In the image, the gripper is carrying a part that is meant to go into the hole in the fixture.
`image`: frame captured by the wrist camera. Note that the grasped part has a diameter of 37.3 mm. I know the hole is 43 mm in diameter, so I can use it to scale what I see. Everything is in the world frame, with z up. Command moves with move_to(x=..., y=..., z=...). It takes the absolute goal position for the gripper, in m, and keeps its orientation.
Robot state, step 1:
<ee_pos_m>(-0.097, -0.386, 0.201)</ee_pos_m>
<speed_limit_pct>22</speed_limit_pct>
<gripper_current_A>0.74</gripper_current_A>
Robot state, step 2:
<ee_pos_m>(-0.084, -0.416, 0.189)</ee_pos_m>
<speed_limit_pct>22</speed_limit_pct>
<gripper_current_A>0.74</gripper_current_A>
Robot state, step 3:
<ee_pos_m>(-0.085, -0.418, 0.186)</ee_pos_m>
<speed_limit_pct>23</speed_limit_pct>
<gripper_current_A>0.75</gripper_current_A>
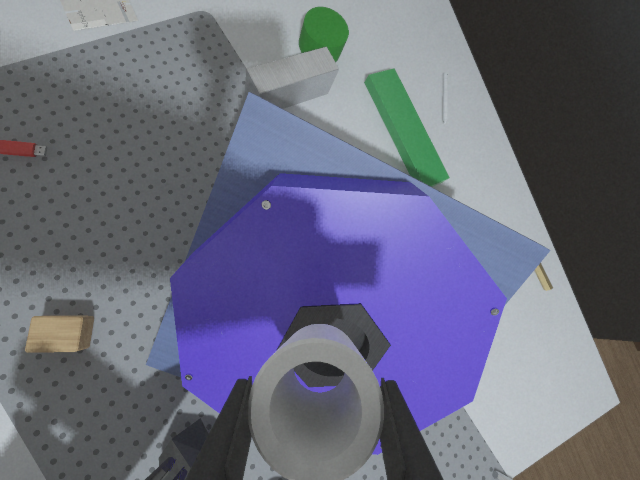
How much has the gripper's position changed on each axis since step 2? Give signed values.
(-0.001, -0.002, -0.003)
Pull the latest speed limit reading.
23%
